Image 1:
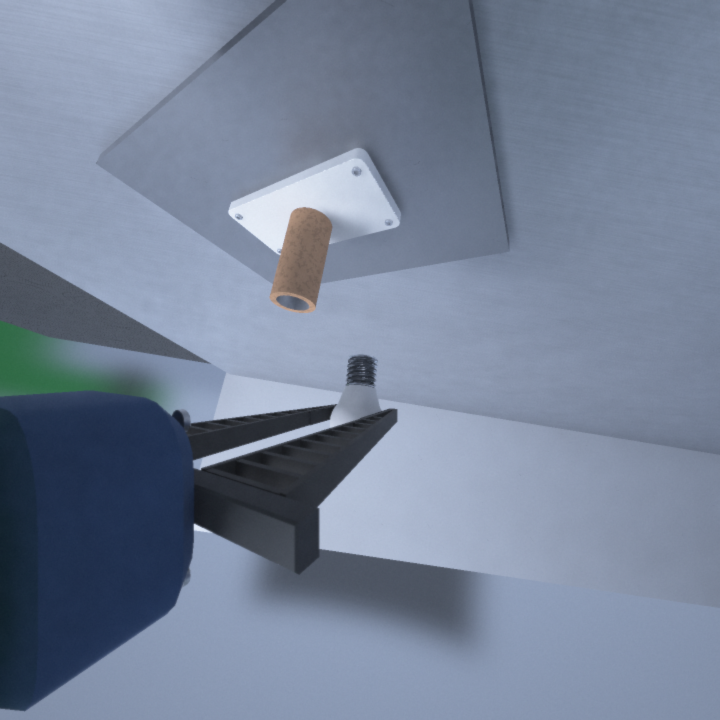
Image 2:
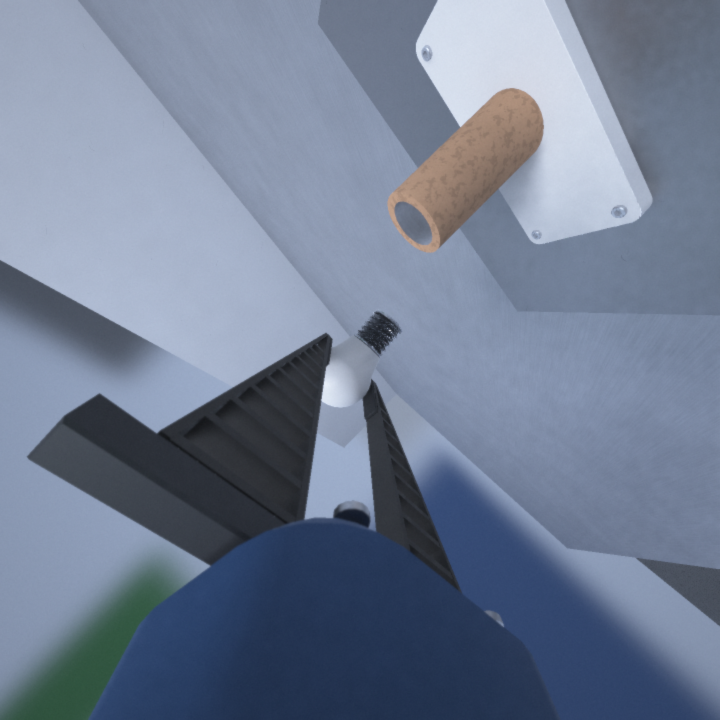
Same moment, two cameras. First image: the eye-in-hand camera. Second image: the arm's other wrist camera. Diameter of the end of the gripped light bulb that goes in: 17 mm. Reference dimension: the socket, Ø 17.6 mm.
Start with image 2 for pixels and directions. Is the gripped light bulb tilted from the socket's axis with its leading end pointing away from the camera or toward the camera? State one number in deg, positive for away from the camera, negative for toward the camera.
-1
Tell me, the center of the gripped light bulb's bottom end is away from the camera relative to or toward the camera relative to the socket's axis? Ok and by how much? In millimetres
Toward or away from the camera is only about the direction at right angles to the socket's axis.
38 mm away
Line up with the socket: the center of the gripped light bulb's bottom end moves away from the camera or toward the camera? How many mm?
38 mm toward
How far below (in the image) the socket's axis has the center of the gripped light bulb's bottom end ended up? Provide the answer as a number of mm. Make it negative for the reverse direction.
20
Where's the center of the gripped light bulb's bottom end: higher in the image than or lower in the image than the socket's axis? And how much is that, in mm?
20 mm lower
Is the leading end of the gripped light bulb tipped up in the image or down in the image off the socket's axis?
up
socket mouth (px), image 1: [292, 303]
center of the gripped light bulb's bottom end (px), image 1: [363, 358]
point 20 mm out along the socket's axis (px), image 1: [284, 338]
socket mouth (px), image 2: [412, 224]
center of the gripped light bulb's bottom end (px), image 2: [389, 320]
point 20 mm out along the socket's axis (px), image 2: [372, 264]
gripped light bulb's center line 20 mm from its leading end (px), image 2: [362, 351]
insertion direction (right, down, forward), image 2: [0.70, -0.71, 0.06]
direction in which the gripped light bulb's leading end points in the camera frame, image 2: [0.65, -0.76, 0.04]
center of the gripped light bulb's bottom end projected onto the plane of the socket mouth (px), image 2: [419, 290]
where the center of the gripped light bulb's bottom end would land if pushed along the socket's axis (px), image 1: [368, 324]
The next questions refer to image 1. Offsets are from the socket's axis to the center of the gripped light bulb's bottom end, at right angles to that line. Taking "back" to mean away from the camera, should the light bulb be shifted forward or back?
forward
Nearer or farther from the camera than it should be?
farther
